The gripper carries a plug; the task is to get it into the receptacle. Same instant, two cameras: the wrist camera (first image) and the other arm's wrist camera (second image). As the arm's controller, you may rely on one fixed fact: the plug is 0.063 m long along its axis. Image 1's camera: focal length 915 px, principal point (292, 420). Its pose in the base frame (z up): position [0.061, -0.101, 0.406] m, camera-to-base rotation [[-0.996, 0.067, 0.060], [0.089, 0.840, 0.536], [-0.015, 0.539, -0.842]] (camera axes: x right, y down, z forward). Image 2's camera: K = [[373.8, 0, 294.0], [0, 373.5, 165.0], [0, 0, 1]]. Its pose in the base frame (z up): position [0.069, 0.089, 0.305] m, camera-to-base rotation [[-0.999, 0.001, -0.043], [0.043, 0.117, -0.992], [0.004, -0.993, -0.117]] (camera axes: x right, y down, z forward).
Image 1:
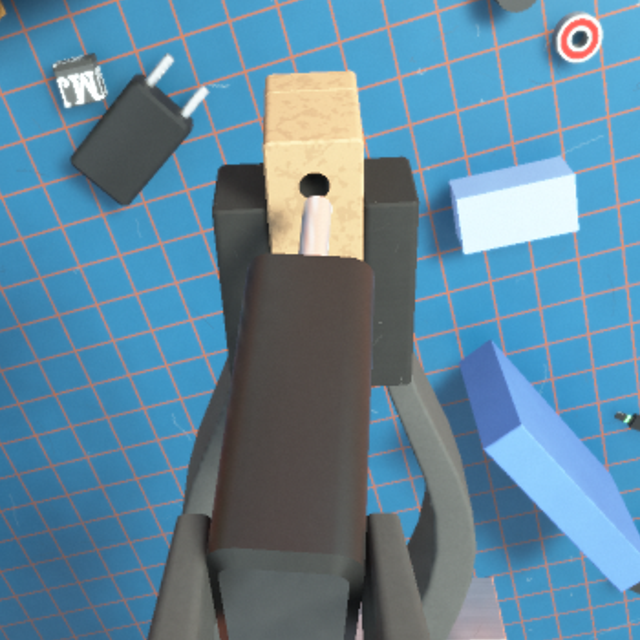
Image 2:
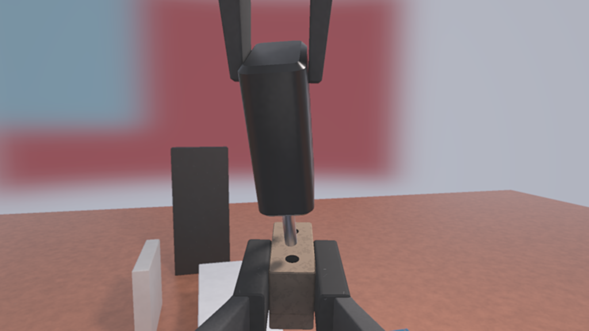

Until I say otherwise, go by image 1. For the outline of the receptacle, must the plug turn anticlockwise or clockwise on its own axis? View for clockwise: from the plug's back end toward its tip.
Anticlockwise
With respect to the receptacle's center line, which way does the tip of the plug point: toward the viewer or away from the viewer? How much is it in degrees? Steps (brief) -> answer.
If it were straight, the plug would be seen about 35° from end-on
It's seen about 45° from end-on
Its back end leans 45 - 35 = 10° away from the viewer, so its tip points toward the viewer
Answer: Toward, 10 degrees
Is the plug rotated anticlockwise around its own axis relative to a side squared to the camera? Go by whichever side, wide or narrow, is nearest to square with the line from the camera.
Yes
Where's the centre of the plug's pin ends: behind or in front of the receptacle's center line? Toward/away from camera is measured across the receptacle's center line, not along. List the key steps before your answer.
Image 1: tip at (316, 249), receptacle at (316, 236)
Image 2: tip at (292, 226), receptacle at (292, 244)
Let g be the gap along the axis, d the offset away from image 1's camera, and s the offset to the right in image 1
s ≈ 0.0 mm
In image 1 it looks 2.1 mm out along the axis: 0.56 g + 0.83 d = 2.1
In image 2 it looks 6.5 mm out along the axis: 0.85 g - 0.53 d = 6.5
Solving: g = 6.5 mm, d = -1.9 mm
Answer: In front
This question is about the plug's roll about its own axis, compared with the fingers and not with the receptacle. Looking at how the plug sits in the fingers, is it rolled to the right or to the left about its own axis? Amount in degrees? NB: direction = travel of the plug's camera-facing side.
0 degrees
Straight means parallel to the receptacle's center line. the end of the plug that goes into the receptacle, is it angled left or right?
right
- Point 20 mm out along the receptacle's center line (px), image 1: (319, 312)
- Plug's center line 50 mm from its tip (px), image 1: (293, 525)
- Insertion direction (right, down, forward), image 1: [-0.01, -0.72, 0.70]
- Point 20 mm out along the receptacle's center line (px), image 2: (293, 194)
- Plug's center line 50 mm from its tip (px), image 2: (279, 96)
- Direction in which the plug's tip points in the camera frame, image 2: [0.08, 0.87, 0.49]
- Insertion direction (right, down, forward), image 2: [-0.01, 0.94, 0.34]
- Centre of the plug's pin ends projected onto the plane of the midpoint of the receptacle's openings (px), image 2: (292, 241)
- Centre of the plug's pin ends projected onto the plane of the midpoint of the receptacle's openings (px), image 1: (315, 226)
